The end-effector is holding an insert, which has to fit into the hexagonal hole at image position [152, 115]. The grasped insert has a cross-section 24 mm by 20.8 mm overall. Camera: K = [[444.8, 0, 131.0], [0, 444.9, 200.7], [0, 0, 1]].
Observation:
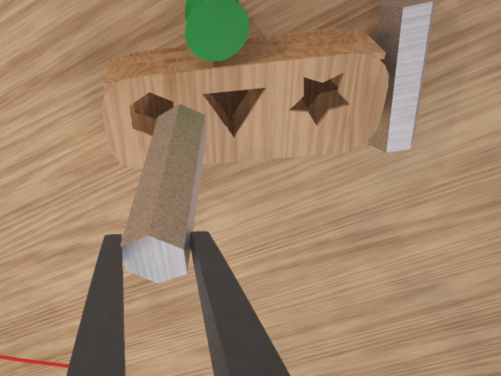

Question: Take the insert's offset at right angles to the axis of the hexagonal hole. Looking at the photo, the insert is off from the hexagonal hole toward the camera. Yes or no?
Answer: Yes
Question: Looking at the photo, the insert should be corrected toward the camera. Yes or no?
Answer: No
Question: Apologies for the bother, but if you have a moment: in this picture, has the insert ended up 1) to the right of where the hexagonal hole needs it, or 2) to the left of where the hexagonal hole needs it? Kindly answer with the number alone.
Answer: 1
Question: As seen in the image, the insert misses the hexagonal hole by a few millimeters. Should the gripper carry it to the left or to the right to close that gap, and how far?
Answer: To the left, 14.3 mm
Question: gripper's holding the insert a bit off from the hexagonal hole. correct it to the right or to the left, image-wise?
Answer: to the left
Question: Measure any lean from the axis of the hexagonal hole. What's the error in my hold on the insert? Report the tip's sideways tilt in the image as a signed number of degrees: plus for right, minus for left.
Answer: 8°
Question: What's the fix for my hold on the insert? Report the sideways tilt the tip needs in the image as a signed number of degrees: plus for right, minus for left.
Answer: -8°
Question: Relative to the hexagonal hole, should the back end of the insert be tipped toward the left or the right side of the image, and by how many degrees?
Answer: Toward the right side, 8 degrees
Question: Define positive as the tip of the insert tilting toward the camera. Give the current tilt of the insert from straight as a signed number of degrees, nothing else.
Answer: 5
